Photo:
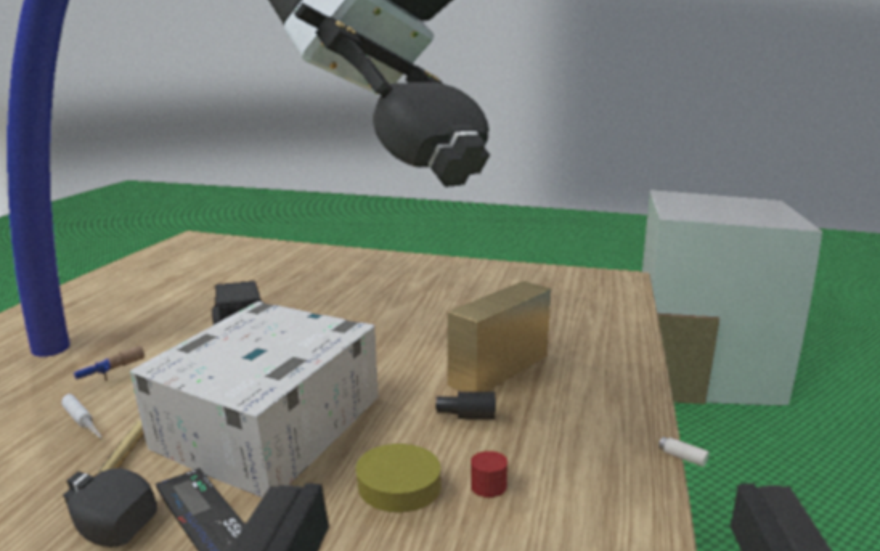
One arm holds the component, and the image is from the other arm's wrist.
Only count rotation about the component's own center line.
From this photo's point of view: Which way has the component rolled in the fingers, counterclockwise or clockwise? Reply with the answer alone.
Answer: counterclockwise
